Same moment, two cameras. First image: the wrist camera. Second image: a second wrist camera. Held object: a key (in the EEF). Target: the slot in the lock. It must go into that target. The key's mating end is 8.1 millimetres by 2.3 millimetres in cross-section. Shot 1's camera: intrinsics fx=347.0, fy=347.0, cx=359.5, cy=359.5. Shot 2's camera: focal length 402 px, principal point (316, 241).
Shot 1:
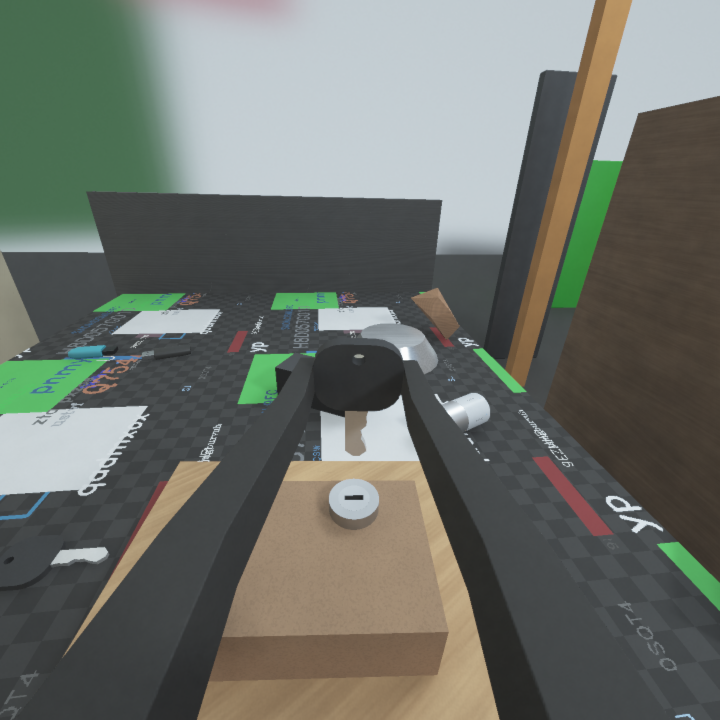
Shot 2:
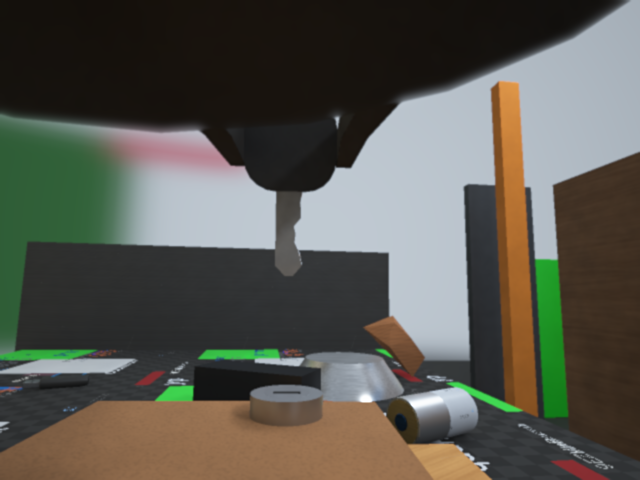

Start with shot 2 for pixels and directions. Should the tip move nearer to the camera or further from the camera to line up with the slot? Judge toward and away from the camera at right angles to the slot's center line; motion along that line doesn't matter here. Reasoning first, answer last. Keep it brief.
Shot 2: tip at (288, 275), slot at (286, 392)
Shot 1: tip at (356, 453), slot at (354, 497)
Let g be the gap along the axis, d the offset away from shot 2's camera, and s the offset to the right in shot 2
s ≈ -0.3 mm
In shot 2 it looks 32.6 mm out along the axis: 0.98 g + 0.22 d = 32.6
In shot 1 it looks 15.4 mm out along the axis: 0.66 g + 0.75 d + 0.04 s = 15.4
Solving: g = 35.7 mm, d = -10.9 mm
Answer: further
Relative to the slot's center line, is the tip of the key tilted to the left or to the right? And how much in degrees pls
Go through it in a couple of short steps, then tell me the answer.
Tip at (288, 275)
30 mm back along its center line: (290, 173)
If it were straight, that would be at (291, 177)
The difference has a component of 0.9 px to the left
At about 3.35 px/mm, that's 0.9 / 3.35 = 0.3 mm
Its rear end leans asin(0.3 / 30) = 1° that way, so its tip points to the right
Answer: 1° right
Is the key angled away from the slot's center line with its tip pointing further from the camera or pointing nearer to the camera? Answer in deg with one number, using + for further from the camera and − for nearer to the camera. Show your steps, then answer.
If it were straight, the key would be seen about 93° from end-on
It's seen about 81° from end-on
Its rear end leans 93 - 81 = 12° nearer to the camera, so its tip points further from the camera
Answer: +12
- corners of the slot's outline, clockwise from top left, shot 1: (344, 495), (363, 495), (363, 500), (344, 500)
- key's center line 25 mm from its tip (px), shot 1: (357, 406)
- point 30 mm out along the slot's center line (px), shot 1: (355, 445)
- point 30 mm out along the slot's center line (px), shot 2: (289, 295)
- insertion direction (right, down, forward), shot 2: [-0.02, 0.99, -0.14]
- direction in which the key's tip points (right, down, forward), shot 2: [-0.02, 1.00, 0.07]
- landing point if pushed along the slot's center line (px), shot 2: (285, 402)
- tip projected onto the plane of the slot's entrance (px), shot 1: (354, 519)
